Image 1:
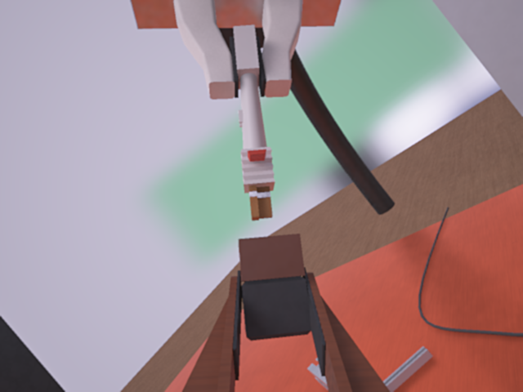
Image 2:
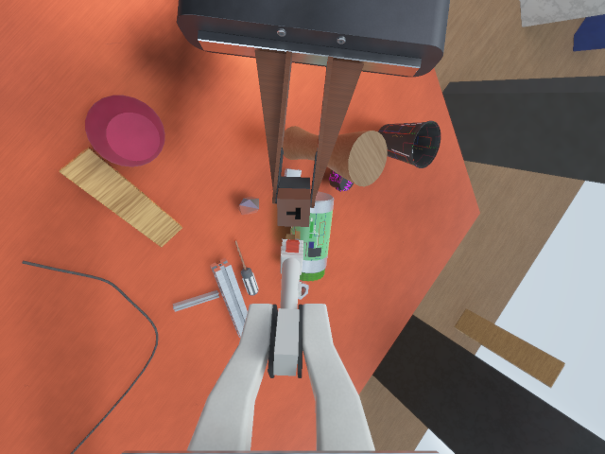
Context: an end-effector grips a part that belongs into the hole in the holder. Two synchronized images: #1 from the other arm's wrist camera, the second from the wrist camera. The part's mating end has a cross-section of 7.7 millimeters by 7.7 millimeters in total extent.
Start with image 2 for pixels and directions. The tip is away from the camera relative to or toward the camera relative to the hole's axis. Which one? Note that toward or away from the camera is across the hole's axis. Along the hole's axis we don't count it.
away
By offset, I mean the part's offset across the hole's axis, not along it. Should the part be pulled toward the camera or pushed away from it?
pulled
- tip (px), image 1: (262, 218)
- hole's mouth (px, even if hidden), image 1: (266, 240)
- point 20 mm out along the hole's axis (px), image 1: (261, 181)
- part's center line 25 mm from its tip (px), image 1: (255, 153)
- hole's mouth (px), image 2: (293, 213)
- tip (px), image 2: (293, 235)
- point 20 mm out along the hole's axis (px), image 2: (292, 234)
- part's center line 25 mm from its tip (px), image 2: (291, 266)
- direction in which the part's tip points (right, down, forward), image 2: [0.00, -0.59, 0.81]
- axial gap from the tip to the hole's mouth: 9.0 mm
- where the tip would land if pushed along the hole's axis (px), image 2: (293, 226)
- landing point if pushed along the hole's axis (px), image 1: (264, 243)
